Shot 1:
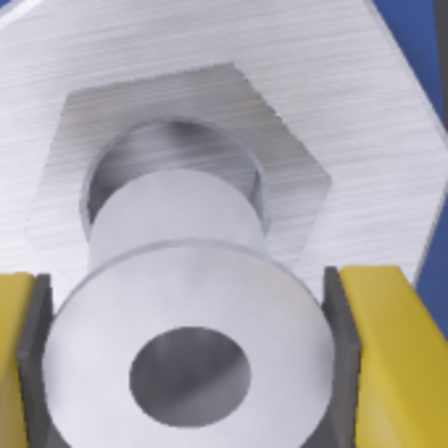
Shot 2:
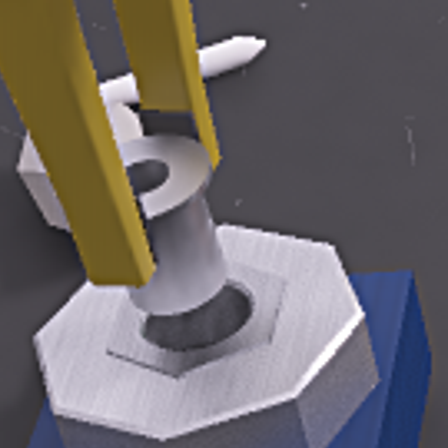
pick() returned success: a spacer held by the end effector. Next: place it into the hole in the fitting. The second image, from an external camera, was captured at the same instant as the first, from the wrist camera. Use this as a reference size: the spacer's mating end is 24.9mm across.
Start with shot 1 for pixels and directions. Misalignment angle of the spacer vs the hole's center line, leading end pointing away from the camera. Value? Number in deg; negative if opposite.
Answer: -1.9
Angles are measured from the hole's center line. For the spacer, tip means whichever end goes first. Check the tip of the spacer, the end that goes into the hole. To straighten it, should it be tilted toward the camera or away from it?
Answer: Away from it
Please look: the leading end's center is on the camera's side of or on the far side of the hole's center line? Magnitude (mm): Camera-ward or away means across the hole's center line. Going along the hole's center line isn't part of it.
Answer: 2.2 mm to the far side
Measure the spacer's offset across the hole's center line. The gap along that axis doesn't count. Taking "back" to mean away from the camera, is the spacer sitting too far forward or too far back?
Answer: too far back
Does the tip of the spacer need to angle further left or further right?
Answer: Further right
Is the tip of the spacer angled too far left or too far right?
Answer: Too far left
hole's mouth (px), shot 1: (175, 209)
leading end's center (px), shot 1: (176, 250)
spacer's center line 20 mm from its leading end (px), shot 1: (184, 322)
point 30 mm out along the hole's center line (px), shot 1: (175, 302)
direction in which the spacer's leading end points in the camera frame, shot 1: [-0.11, -0.51, 0.86]
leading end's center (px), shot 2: (179, 281)
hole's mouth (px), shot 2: (196, 313)
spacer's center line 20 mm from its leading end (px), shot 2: (156, 218)
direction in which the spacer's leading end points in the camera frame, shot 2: [0.18, 0.78, 0.60]
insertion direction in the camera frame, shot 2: [0.14, 0.81, 0.57]
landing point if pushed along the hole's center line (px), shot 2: (188, 313)
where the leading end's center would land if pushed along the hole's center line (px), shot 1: (176, 222)
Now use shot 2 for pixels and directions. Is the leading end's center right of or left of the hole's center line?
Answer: left
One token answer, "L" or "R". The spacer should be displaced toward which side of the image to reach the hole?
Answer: R
